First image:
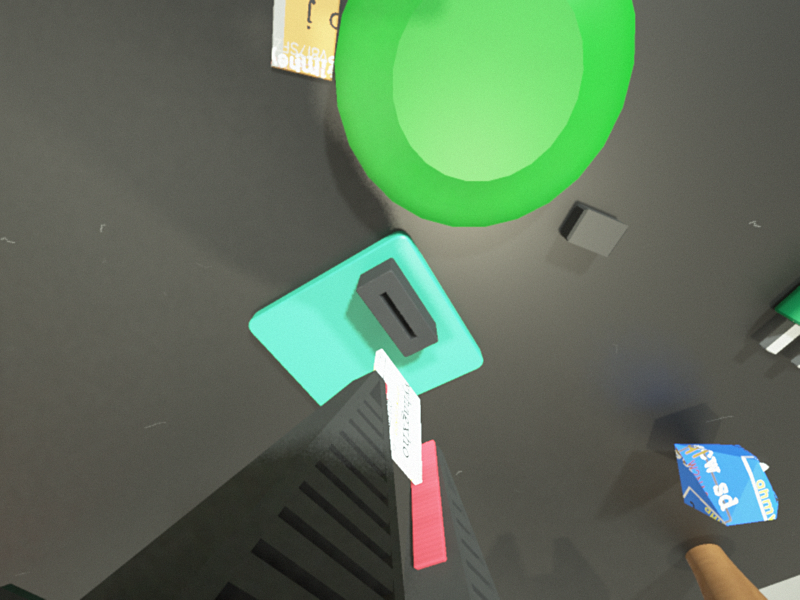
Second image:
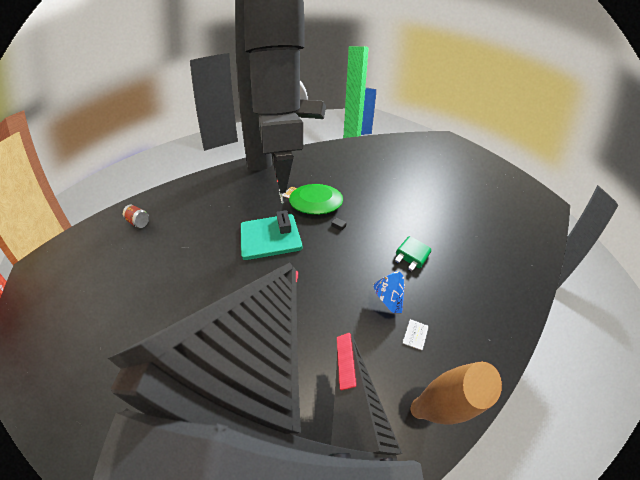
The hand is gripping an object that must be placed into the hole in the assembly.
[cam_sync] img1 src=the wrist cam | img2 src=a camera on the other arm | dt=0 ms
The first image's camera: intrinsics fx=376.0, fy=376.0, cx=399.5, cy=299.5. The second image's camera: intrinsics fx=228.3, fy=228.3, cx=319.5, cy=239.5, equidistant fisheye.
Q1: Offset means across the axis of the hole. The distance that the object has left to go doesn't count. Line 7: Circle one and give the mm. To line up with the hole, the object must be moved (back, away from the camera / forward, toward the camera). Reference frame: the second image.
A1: Back, away from the camera, 2 mm
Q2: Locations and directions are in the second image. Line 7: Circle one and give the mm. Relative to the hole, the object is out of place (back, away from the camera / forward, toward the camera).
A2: Forward, toward the camera, 2 mm
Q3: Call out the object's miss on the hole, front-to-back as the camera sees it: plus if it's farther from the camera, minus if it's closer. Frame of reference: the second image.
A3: -2 mm
